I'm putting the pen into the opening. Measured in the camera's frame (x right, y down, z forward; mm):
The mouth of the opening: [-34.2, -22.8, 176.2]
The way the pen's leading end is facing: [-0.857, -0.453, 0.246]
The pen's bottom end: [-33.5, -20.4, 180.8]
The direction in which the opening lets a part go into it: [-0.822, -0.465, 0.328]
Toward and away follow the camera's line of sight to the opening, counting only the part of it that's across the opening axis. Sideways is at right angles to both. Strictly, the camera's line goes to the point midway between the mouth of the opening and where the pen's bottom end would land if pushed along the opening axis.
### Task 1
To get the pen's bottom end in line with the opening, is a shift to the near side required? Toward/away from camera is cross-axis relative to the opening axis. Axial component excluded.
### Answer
yes

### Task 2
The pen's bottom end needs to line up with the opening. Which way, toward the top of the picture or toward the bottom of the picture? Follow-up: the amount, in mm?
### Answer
up, 1.9 mm

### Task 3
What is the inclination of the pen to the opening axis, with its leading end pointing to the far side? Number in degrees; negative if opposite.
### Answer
-4.9

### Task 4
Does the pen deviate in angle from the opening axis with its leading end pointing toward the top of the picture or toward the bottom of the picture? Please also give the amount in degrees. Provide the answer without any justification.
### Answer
down, 1.5 degrees
